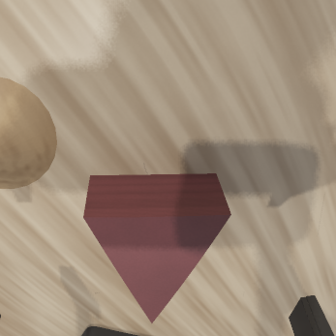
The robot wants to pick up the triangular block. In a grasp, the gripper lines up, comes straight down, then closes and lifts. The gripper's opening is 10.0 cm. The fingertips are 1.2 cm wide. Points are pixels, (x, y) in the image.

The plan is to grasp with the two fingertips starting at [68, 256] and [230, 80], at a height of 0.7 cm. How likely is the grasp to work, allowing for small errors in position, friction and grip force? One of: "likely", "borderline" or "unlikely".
borderline
